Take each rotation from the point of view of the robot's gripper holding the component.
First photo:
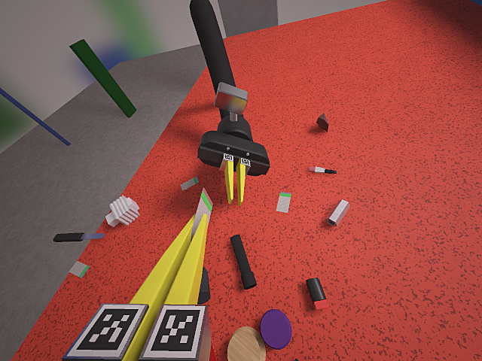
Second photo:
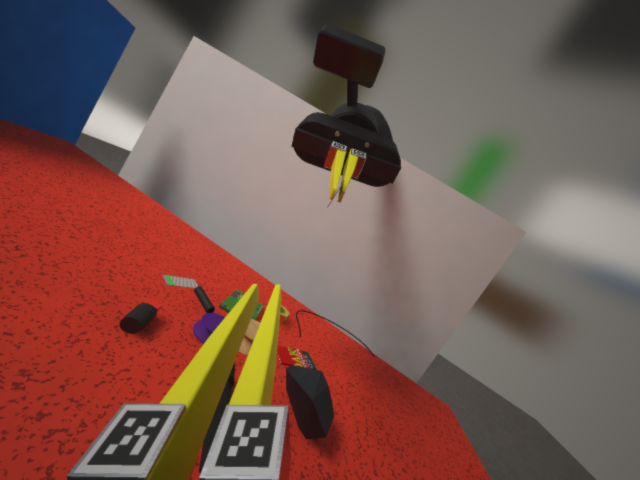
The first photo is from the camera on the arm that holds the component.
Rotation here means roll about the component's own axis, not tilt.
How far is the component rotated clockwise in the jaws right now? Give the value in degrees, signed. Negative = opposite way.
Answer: -13
